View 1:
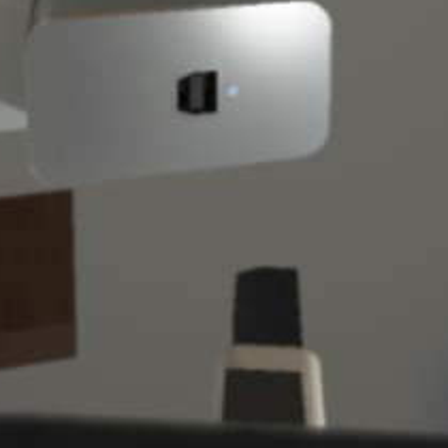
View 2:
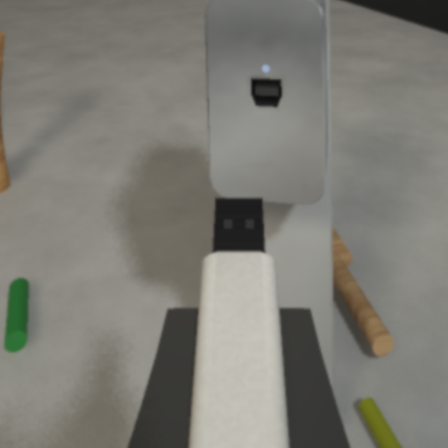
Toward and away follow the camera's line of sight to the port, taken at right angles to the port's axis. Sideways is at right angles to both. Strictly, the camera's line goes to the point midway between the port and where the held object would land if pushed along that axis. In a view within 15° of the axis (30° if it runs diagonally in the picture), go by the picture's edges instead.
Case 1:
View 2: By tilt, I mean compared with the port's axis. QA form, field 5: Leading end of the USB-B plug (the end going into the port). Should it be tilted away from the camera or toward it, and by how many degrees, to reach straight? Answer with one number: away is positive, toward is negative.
10°

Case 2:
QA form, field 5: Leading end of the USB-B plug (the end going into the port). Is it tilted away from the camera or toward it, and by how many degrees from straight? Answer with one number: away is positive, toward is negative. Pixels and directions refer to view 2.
-10°

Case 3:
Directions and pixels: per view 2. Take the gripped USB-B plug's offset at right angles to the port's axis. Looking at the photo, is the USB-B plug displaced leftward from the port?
No

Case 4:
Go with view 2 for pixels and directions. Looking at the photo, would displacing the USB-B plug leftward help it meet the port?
Yes

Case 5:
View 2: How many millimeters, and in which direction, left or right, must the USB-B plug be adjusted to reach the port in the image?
3 mm, left

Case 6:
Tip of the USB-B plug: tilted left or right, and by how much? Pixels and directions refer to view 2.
Left by 14°
